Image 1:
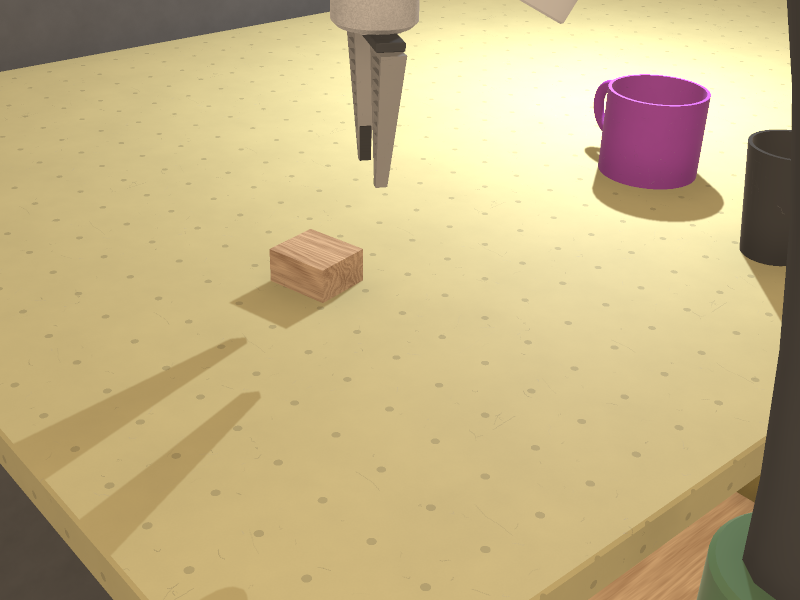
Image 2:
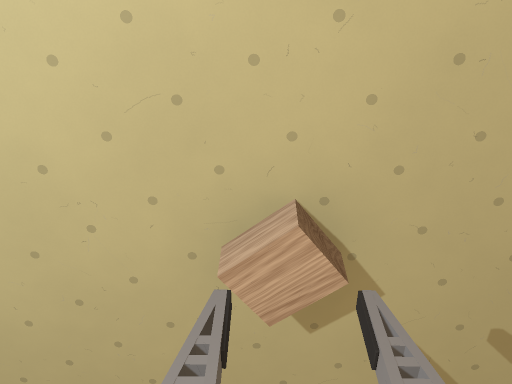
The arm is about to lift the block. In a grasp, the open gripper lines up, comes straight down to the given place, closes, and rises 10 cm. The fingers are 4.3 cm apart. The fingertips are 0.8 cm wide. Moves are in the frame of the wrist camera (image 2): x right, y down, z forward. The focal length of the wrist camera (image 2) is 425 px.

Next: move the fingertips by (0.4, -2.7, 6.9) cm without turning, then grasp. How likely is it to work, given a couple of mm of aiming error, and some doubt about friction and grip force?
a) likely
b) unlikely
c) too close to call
b

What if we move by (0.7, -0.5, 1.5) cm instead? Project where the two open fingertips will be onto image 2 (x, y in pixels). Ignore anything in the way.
(252, 274) and (366, 275)

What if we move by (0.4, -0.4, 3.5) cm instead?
(245, 269) and (346, 269)

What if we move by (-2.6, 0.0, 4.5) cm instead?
(180, 273) and (275, 273)

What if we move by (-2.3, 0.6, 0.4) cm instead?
(166, 312) and (288, 313)
